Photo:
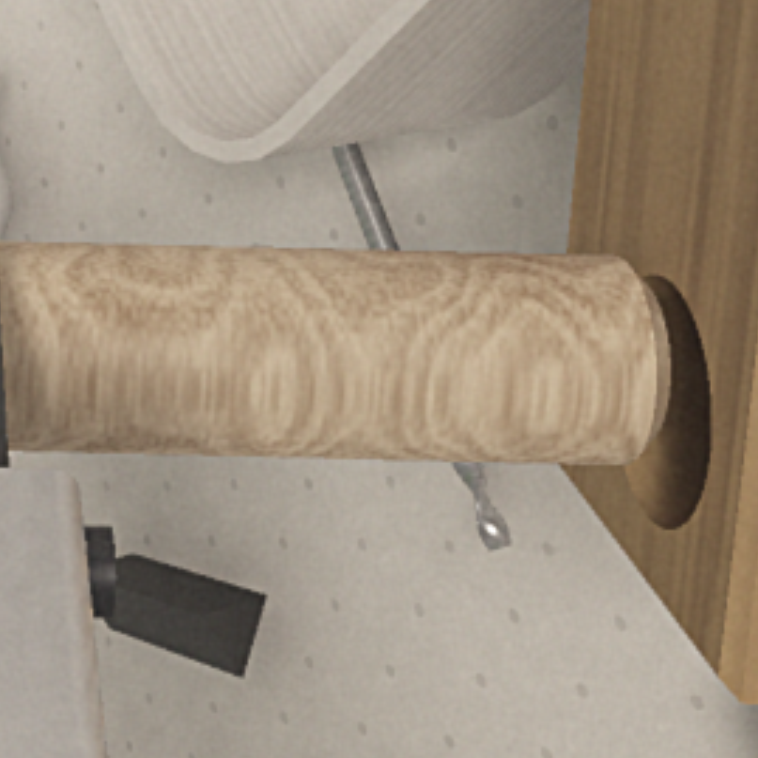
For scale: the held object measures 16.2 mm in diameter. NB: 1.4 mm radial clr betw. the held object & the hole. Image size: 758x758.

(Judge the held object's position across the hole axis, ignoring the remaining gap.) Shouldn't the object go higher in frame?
No
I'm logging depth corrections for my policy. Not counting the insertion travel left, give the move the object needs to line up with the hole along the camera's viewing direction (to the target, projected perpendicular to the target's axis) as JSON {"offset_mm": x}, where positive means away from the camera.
{"offset_mm": -3.4}
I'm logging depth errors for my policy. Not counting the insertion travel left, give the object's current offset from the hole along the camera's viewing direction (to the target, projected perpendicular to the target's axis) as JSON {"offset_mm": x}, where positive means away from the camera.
{"offset_mm": 3.4}
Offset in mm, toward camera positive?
-3.4 mm
